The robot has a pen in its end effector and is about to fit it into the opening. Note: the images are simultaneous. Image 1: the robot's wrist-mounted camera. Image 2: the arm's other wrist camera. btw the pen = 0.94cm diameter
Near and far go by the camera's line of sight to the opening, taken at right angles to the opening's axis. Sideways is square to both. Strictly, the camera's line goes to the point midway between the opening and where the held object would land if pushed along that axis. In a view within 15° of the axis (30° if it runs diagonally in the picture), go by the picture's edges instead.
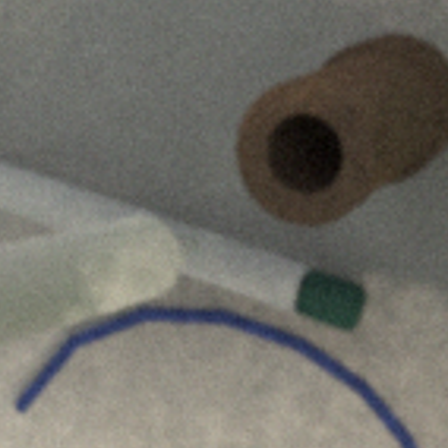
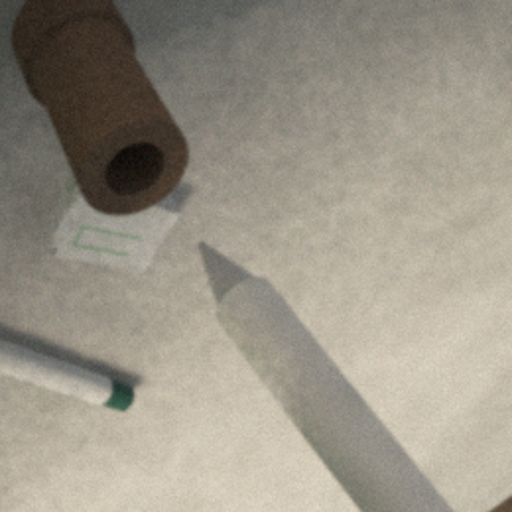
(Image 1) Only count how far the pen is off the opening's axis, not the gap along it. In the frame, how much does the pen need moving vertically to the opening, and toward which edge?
3 mm, toward the top edge
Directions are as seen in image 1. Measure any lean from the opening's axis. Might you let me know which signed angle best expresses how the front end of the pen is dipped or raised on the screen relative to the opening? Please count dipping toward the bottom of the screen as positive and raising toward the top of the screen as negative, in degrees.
+7°
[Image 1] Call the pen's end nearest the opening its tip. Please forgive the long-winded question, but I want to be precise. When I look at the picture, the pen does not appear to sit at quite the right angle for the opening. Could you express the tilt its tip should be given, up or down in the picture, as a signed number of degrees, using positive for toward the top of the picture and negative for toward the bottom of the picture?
+7°
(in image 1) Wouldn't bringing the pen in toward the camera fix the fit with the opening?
Yes
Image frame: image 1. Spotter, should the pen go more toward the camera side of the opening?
Yes
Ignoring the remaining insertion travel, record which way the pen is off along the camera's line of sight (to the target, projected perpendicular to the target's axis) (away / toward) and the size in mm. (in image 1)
Away, 7 mm
